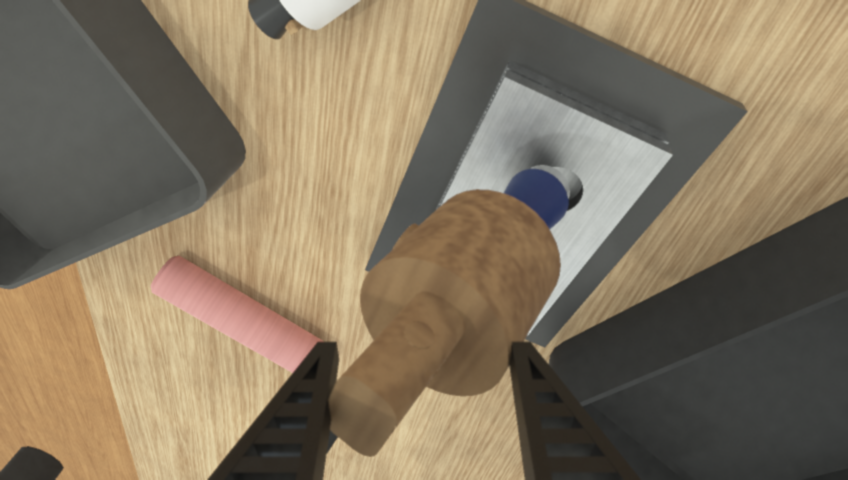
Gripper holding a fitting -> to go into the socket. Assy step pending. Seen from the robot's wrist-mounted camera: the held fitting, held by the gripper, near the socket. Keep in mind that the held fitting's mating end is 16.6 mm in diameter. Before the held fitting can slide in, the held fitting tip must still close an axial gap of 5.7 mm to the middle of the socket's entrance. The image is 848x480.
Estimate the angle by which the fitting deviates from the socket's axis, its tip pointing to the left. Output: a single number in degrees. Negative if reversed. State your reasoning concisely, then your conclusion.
Tip at (545, 187)
50 mm back along its center line: (481, 266)
If it were straight, that would be at (538, 290)
The difference has a component of 58.3 px to the left
At about 3.95 px/mm, that's 58.3 / 3.95 = 14.8 mm
Its back end leans asin(14.8 / 50) = 17° that way, so its tip points to the right
So: -17

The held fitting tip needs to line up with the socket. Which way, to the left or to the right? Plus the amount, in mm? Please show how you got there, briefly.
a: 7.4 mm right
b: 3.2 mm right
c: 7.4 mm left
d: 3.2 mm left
Tip at (545, 187), socket at (555, 191)
Gap along the axis ≈ 5.7 mm
Pushed straight in, it lands at (545, 179)
Its miss has a component of 9.7 px to the left
Scale that way ≈ 3.05 px/mm
Offset = 9.7 / 3.05 = 3.2 mm
So: b

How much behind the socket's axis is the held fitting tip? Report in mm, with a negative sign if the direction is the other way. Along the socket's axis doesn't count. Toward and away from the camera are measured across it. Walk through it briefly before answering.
Tip at (545, 187), socket at (555, 191)
Gap along the axis ≈ 5.7 mm
Pushed straight in, it lands at (545, 179)
Its miss has a component of 11.7 px toward the viewer
Scale that way ≈ 2.56 px/mm
Offset = 11.7 / 2.56 = 4.6 mm
So: -4.6

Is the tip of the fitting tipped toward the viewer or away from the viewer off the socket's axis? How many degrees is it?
away, 6 degrees

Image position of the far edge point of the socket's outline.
(553, 213)

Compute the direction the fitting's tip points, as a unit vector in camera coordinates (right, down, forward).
[0.50, -0.48, 0.73]

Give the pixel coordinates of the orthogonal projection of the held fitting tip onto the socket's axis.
(554, 200)
